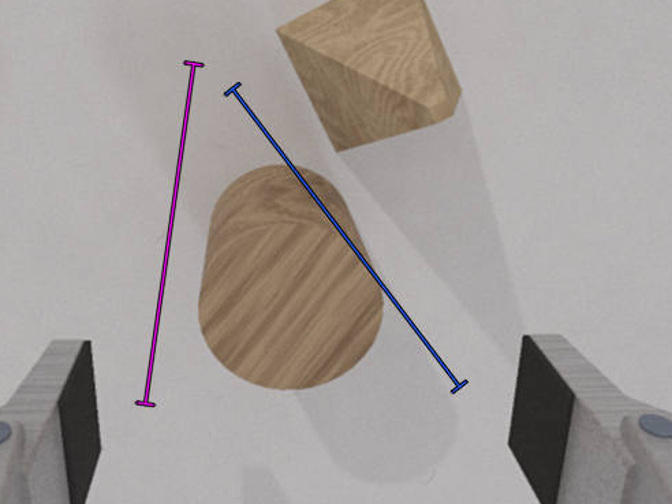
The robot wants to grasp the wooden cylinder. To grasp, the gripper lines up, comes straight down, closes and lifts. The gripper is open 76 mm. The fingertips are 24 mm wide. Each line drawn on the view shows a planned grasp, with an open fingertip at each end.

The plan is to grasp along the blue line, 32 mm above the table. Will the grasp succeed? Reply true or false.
true
